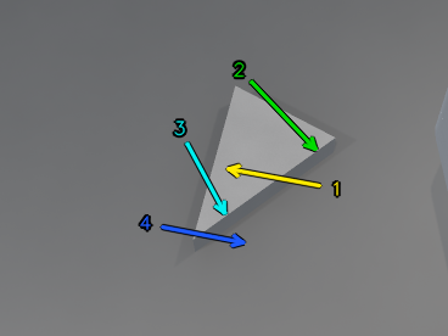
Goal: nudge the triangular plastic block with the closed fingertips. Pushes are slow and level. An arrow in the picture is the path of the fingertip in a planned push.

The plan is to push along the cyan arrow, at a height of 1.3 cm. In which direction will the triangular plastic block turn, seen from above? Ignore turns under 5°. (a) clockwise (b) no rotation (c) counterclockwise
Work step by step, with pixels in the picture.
The push goes from (187, 143) to (224, 212).
In the picture, it goes mostly down.
The center of mass is at (255, 158).
The push's line passes left of the center of mass.
Pushing down, left of the center of mass, turns it counterclockwise.
Answer: c
